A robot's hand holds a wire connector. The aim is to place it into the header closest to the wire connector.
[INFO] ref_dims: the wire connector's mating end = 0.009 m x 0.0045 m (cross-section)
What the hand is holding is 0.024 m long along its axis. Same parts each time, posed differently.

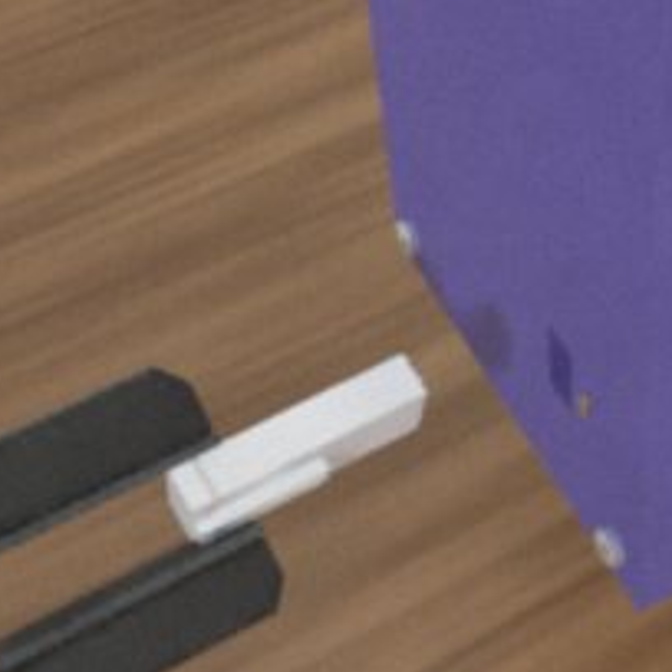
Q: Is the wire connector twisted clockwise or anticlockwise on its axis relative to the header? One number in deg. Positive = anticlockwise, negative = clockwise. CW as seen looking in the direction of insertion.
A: -18
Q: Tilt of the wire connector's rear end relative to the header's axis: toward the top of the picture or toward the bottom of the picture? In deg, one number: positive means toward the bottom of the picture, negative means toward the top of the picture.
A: 4
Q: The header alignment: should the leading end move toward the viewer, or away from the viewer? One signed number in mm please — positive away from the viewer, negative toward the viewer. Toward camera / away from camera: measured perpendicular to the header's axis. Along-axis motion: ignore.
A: -0.9
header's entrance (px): (559, 368)

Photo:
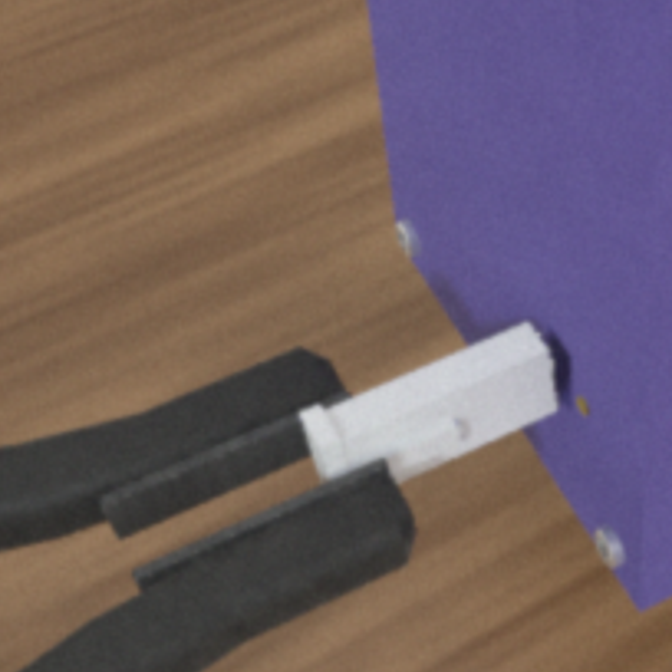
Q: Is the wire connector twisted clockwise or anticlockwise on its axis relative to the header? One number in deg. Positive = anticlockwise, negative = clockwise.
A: 6
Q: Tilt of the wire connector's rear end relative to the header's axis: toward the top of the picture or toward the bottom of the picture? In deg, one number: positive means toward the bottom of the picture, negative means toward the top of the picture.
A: 1
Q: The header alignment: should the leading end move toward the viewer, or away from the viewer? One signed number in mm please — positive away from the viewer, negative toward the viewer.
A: -1.7
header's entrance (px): (559, 368)

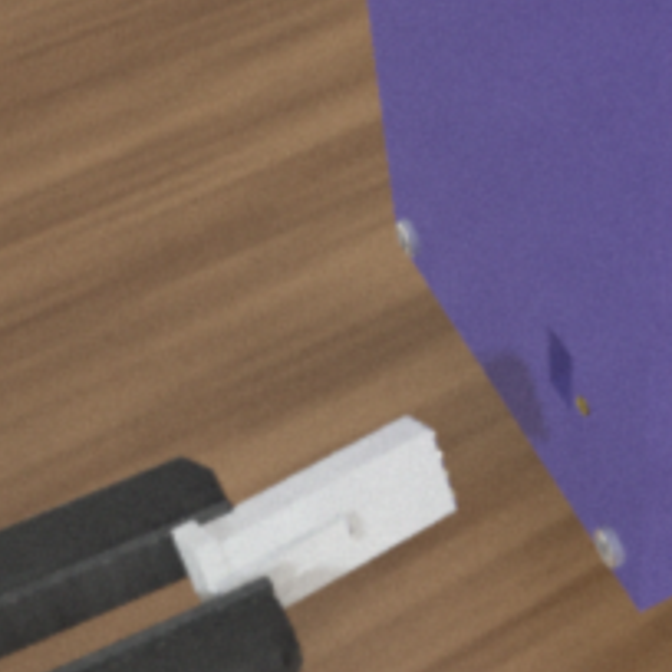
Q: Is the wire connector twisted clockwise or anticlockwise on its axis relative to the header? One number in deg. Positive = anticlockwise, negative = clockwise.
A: 27
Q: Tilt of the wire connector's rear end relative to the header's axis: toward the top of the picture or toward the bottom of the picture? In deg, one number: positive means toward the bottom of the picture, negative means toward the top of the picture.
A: 5
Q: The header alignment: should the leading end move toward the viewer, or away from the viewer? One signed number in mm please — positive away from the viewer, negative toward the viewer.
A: 2.9
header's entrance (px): (559, 368)

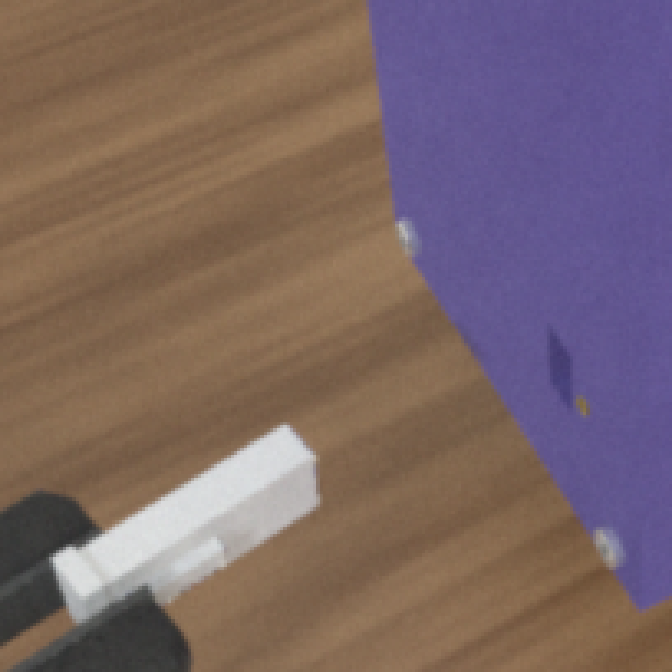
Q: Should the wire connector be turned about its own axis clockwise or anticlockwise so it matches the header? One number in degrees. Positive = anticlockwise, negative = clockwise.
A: 5
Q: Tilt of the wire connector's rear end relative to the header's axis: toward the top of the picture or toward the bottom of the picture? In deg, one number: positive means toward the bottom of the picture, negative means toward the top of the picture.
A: 9
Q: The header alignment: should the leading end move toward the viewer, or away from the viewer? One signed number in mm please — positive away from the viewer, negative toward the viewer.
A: -3.7
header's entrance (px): (559, 368)

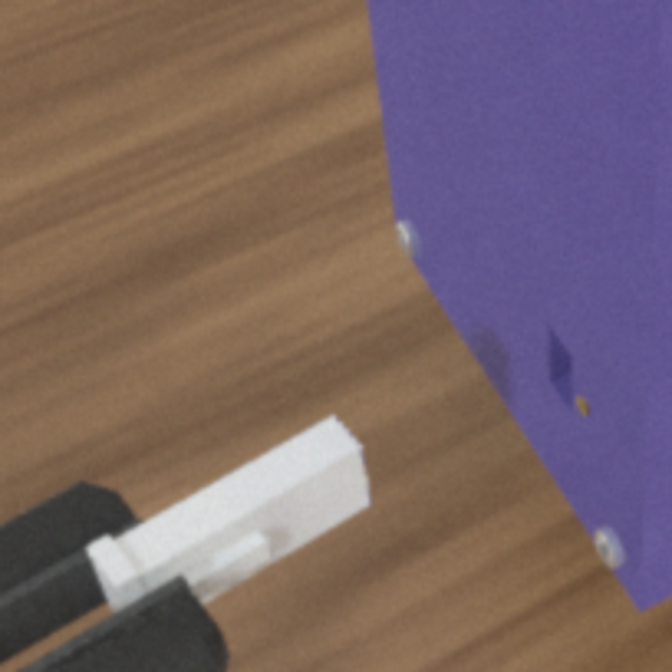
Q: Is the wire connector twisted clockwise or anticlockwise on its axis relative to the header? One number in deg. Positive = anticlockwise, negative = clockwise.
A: 1
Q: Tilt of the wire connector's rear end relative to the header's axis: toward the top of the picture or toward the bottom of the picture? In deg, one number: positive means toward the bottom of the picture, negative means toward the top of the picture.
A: 7
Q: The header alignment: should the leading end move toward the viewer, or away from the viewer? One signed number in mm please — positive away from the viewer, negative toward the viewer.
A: 4.1
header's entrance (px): (559, 368)

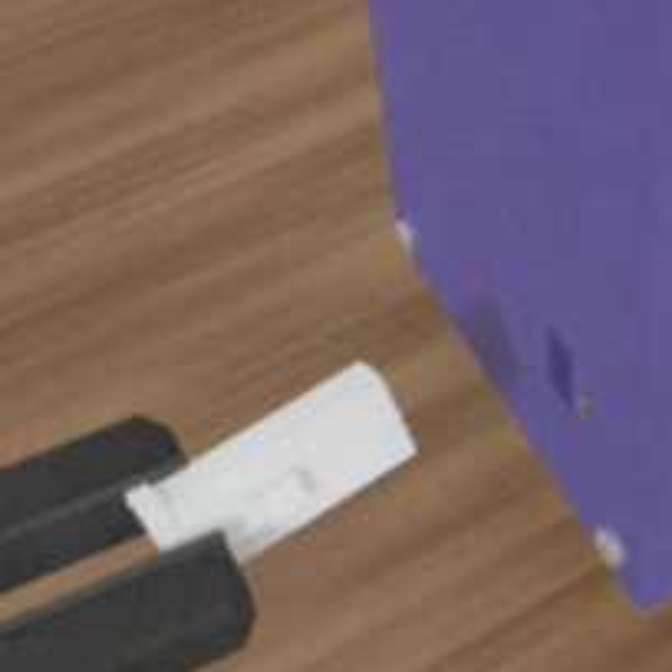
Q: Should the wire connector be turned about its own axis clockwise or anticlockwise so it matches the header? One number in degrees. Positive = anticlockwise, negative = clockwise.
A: -24
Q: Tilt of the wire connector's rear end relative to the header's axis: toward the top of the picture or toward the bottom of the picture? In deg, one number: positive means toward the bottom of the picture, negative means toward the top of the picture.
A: 9
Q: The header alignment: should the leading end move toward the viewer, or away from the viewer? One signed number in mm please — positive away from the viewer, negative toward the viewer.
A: 4.0
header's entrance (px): (559, 368)

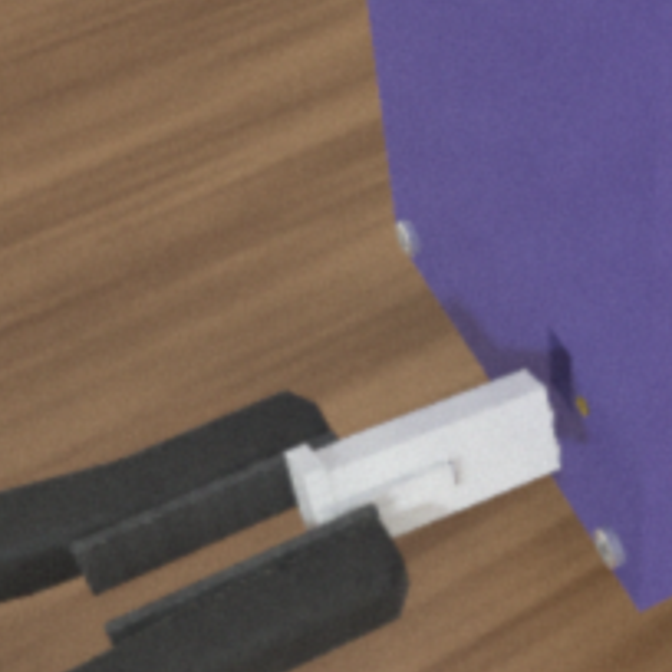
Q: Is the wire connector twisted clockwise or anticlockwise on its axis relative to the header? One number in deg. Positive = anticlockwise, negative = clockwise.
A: 24
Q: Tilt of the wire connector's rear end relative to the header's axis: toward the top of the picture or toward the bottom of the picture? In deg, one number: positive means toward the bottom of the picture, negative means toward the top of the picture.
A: -2
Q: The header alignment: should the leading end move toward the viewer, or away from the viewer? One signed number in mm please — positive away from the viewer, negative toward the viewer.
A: 4.9
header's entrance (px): (559, 368)

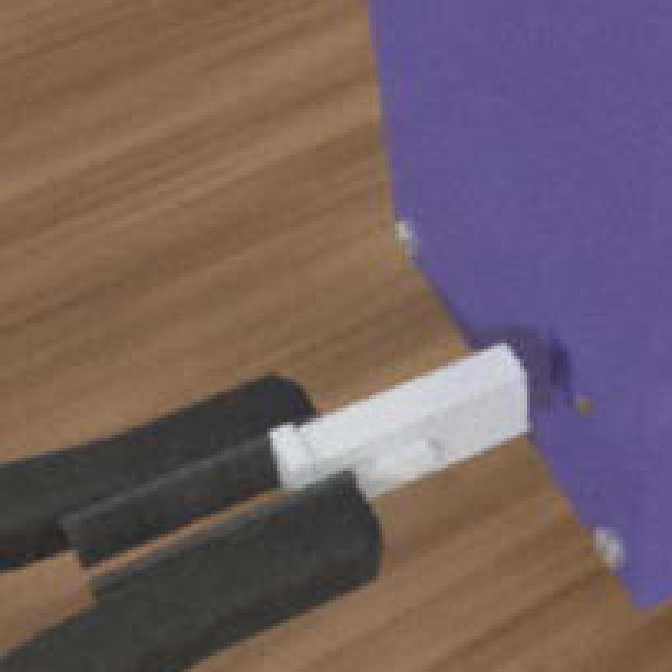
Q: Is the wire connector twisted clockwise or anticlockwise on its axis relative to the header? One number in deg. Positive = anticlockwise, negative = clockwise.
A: 0
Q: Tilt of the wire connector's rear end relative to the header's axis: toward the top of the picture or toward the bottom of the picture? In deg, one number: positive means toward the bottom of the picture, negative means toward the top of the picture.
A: 0
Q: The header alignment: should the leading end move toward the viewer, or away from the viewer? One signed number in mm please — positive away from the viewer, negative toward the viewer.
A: 0.0
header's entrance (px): (559, 368)
